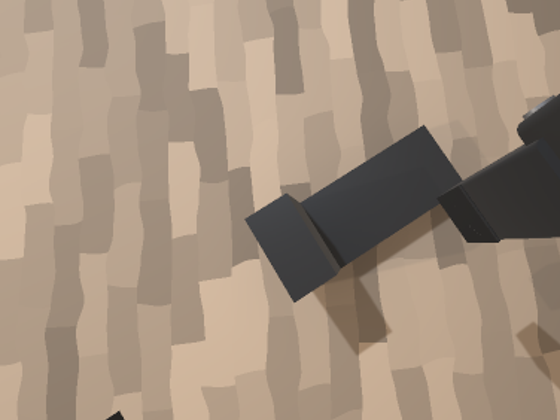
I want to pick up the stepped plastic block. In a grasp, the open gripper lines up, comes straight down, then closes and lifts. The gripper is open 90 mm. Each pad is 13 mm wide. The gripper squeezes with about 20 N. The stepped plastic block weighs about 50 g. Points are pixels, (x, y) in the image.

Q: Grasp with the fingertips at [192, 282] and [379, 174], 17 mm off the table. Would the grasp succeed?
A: Yes
